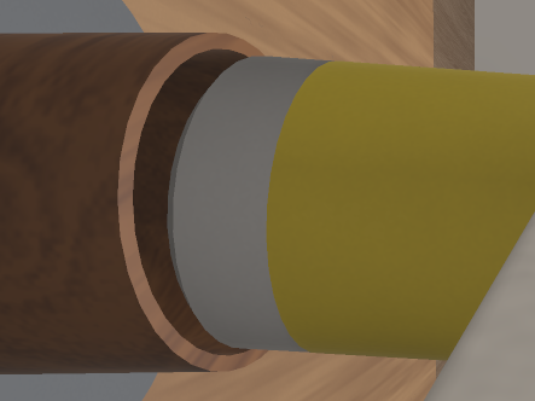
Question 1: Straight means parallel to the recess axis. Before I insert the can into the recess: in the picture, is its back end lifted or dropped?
Dropped
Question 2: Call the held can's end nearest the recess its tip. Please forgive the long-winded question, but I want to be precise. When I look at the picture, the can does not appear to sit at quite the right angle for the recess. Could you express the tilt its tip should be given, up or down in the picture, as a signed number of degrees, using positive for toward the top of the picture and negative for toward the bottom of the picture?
-4°
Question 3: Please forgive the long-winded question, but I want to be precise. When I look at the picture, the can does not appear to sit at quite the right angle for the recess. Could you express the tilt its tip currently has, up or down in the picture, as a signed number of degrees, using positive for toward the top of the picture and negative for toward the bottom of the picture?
+4°
